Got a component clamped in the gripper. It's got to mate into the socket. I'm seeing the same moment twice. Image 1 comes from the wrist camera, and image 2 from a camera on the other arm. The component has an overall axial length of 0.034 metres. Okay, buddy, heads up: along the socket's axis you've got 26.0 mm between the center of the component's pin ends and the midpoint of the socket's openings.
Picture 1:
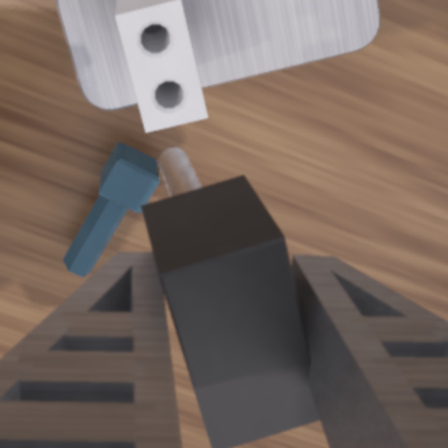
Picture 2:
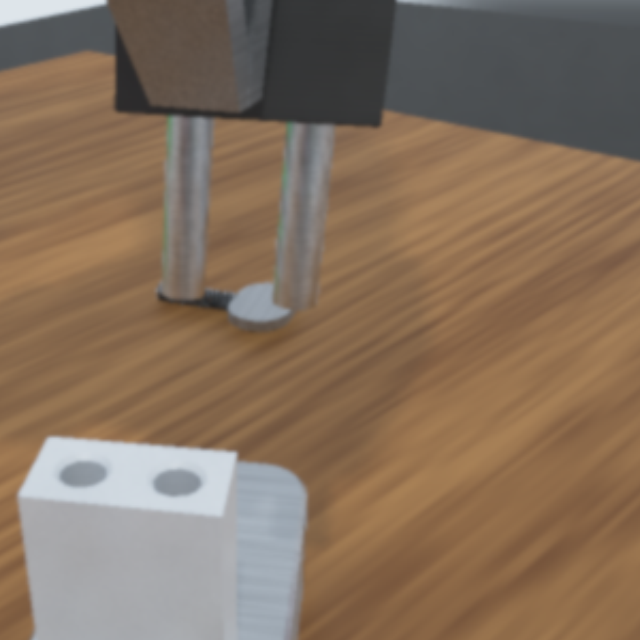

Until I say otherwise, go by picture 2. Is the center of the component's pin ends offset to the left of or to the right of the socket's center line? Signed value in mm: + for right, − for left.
13
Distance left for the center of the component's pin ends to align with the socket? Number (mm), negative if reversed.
13
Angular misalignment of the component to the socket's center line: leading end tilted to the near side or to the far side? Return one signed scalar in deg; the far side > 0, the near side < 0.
-5.1
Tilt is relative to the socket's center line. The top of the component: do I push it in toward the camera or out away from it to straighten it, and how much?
In toward the camera, 5.1 degrees
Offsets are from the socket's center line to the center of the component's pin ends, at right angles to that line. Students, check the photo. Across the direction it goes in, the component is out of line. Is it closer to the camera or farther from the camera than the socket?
Closer
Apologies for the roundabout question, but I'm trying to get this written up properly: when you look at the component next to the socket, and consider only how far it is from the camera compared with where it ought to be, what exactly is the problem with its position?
It's too close to the camera
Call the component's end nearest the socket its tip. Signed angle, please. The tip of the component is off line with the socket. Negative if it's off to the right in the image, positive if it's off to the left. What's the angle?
4.2°
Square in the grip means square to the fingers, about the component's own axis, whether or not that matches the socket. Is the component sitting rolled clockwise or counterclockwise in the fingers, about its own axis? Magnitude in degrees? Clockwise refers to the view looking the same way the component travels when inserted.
16.4 deg counterclockwise
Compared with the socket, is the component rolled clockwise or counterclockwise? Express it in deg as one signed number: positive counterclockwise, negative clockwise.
1.1
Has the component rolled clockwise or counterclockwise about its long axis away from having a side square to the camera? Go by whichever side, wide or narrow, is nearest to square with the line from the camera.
clockwise
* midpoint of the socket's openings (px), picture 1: (162, 68)
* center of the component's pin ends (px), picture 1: (181, 193)
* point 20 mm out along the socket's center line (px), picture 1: (169, 100)
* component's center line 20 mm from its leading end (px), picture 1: (213, 271)
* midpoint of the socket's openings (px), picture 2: (129, 473)
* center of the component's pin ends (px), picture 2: (238, 297)
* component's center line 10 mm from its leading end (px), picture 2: (244, 207)
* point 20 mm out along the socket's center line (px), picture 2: (119, 331)
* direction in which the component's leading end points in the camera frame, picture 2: [-0.02, 0.92, 0.40]
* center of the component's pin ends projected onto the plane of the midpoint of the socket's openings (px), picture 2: (238, 492)
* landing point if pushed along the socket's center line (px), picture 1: (170, 132)
